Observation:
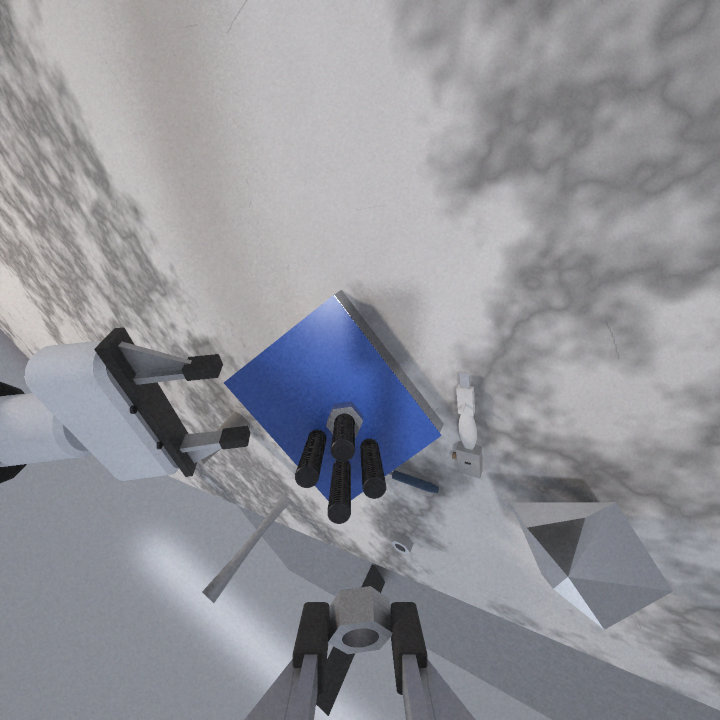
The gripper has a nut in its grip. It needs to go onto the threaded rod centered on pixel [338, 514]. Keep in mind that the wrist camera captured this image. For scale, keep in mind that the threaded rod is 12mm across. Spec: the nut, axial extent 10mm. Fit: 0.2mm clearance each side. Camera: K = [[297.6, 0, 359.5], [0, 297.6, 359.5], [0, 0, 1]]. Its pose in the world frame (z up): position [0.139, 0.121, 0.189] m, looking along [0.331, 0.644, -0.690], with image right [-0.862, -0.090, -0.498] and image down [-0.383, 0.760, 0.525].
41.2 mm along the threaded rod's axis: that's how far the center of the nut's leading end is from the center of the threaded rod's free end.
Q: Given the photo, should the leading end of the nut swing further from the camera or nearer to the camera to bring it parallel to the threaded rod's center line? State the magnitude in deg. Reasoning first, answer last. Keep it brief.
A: If it were straight, the nut would be seen about 49° from end-on
It's seen about 64° from end-on
Its rear end leans 64 - 49 = 15° further from the camera, so its leading end points nearer to the camera
Answer: further, 15°
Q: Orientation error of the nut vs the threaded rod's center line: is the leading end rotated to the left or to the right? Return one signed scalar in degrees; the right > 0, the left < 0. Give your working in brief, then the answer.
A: Leading end at (358, 602)
10 mm back along its center line: (360, 637)
If it were straight, that would be at (359, 632)
The difference has a component of 1.4 px to the right
At about 3.01 px/mm, that's 1.4 / 3.01 = 0.5 mm
Its rear end leans asin(0.5 / 10) = 3° that way, so its leading end points to the left
Answer: -3
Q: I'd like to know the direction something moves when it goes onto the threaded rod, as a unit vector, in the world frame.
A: [0.41, 0.51, -0.76]
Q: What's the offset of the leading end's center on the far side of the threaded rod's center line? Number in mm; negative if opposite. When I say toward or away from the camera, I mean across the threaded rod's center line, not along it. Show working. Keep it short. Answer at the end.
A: Leading end at (358, 602), threaded rod at (338, 514)
Gap along the axis ≈ 41.2 mm
Pushed straight on, it lands at (356, 522)
Its miss has a component of 8.1 px further from the camera
Scale that way ≈ 1.8 px/mm
Offset = 8.1 / 1.8 = 4.5 mm
Answer: 4.5
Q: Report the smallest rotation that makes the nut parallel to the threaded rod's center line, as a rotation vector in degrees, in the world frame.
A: [12, 3, 9]
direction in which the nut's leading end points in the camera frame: [-0.06, -0.42, 0.90]
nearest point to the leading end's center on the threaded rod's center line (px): (333, 592)
